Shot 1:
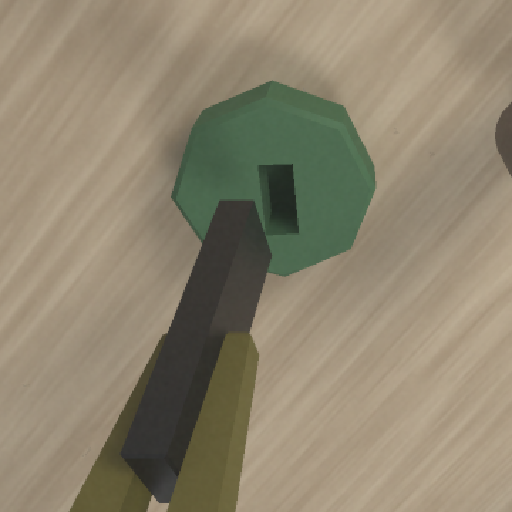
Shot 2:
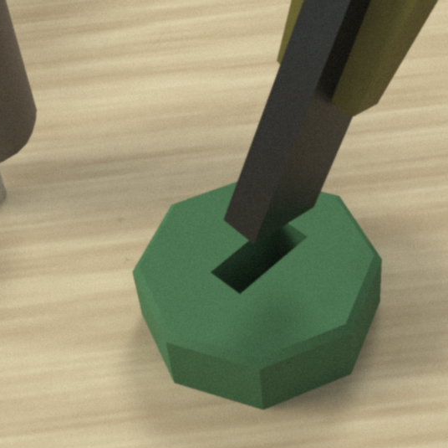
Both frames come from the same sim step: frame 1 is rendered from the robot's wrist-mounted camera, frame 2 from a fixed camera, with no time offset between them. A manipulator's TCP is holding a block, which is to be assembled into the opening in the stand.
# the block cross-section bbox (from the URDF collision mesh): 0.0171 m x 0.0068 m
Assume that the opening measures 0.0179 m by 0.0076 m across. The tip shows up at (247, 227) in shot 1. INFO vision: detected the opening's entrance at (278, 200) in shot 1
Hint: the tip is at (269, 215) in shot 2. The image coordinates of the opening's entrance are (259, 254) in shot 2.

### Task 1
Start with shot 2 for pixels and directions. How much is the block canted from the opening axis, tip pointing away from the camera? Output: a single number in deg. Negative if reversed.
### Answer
-7
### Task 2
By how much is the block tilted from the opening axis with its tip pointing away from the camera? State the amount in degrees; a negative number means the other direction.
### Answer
-7
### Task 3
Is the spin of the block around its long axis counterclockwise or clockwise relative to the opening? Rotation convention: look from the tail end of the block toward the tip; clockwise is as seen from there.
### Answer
Counterclockwise
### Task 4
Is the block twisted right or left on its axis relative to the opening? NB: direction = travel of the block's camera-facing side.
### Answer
Right
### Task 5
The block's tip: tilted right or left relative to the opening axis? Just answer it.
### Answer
Left
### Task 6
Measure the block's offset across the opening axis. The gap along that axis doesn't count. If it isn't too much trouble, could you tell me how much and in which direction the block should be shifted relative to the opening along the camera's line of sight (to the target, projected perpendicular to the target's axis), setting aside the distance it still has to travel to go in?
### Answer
4.5 mm away from the camera
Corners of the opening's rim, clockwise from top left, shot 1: (257, 165), (292, 163), (299, 233), (265, 235)
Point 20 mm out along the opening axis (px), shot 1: (269, 242)
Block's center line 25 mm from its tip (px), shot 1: (213, 328)
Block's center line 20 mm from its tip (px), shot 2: (306, 122)
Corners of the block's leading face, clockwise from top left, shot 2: (226, 222), (284, 188), (309, 208), (252, 243)
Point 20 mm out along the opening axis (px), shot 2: (252, 178)
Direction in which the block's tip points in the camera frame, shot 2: [-0.30, 0.71, 0.64]
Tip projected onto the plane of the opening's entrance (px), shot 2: (273, 272)
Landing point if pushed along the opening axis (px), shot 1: (256, 195)
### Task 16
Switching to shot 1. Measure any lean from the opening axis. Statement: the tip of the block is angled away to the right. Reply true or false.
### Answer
true
